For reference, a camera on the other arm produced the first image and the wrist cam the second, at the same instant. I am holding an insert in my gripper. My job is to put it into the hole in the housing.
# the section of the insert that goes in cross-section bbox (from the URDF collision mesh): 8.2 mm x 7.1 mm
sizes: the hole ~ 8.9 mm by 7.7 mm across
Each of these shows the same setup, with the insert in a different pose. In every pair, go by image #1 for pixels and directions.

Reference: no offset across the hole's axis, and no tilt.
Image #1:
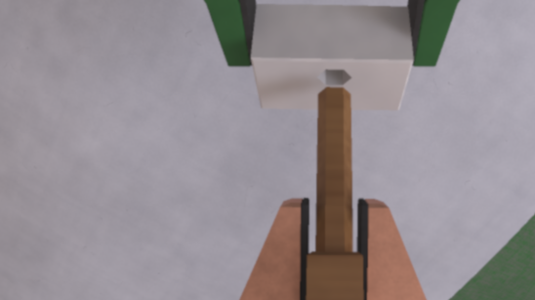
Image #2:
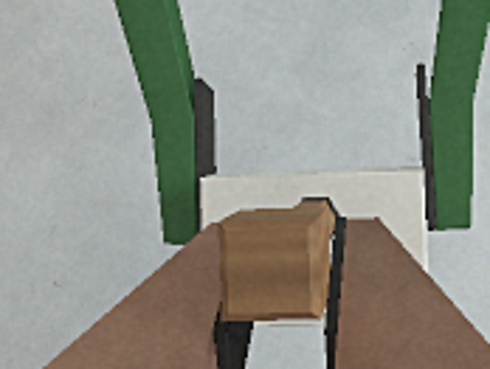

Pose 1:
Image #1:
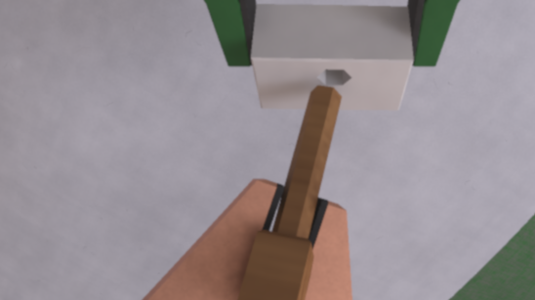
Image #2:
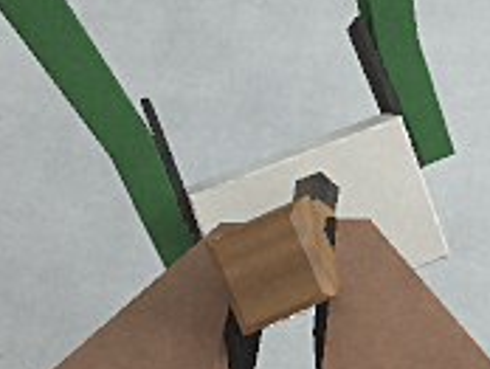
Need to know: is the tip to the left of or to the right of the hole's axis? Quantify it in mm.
left, 2.1 mm
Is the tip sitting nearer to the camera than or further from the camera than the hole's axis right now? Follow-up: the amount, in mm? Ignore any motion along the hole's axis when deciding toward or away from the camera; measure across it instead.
further, 3.4 mm

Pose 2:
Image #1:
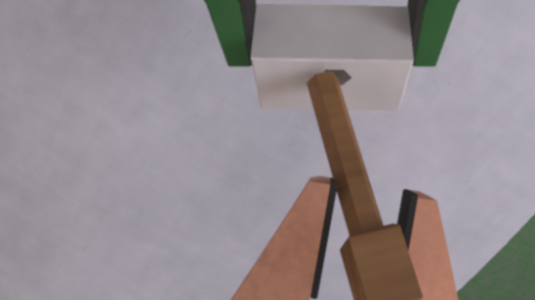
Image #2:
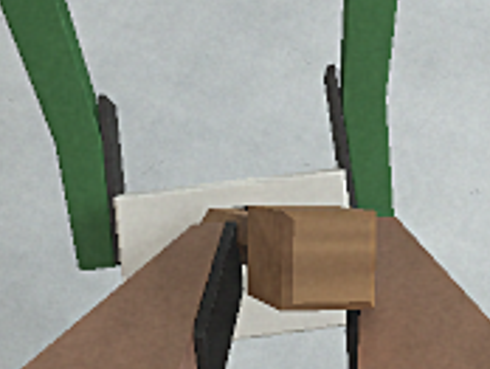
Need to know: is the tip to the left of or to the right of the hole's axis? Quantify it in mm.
left, 3.1 mm
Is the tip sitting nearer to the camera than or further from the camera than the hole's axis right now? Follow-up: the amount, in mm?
nearer, 0.6 mm

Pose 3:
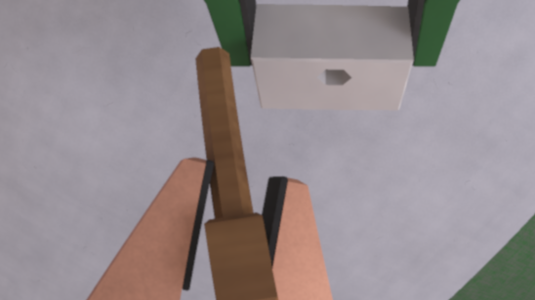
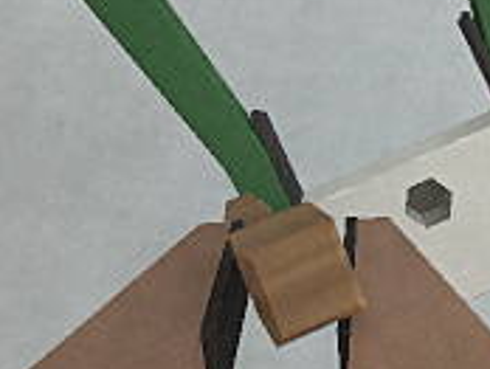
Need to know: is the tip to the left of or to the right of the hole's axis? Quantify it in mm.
left, 30.3 mm
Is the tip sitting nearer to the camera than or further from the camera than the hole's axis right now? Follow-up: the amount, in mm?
nearer, 7.5 mm

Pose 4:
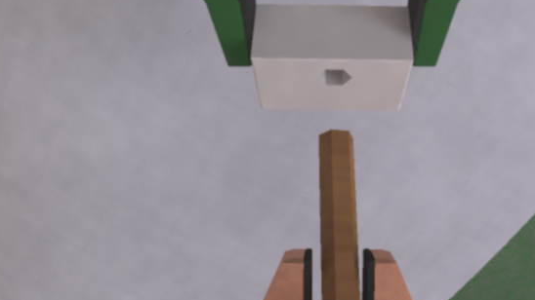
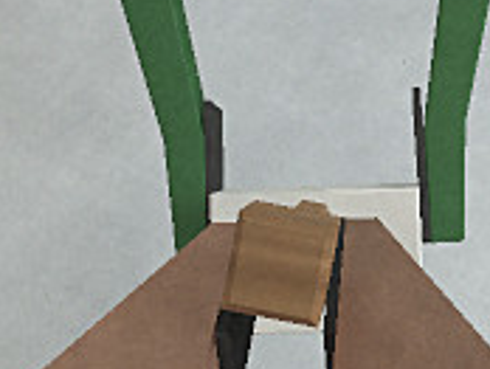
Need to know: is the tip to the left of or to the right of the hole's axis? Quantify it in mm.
right, 0.4 mm
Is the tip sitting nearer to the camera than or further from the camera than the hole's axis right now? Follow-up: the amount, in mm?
nearer, 3.7 mm

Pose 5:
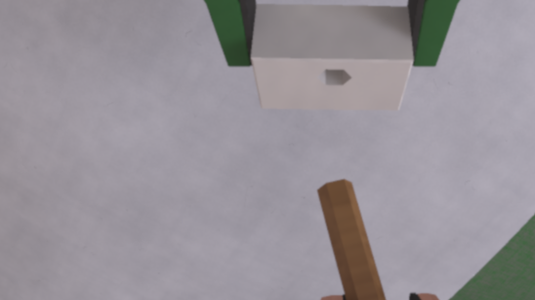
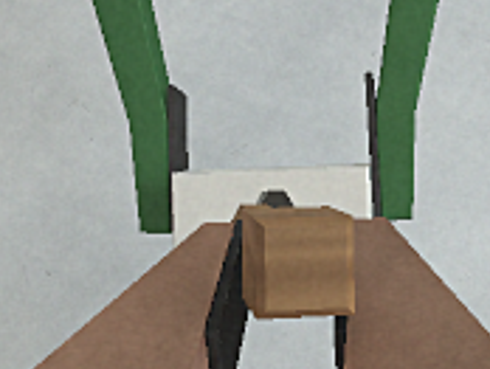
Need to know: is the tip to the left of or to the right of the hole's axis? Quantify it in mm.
0.0 mm
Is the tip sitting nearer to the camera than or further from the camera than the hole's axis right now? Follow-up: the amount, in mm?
further, 0.1 mm
